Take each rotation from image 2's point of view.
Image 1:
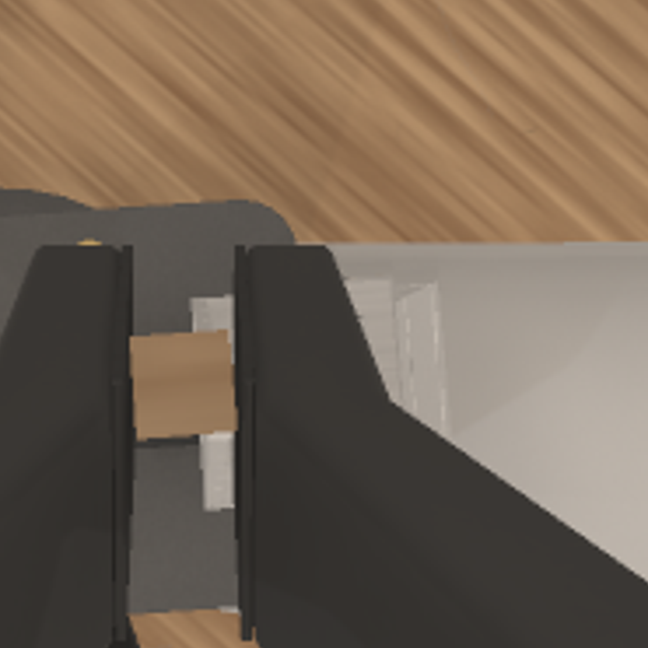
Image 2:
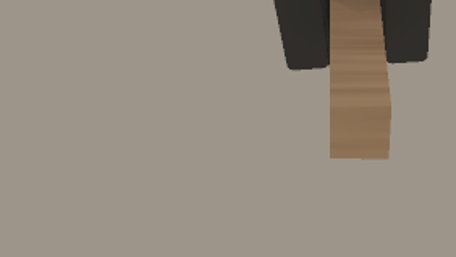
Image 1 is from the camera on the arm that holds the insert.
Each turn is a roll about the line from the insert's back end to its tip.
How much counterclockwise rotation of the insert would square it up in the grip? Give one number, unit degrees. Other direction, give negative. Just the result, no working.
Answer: +4
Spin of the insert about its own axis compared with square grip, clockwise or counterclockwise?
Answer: Clockwise
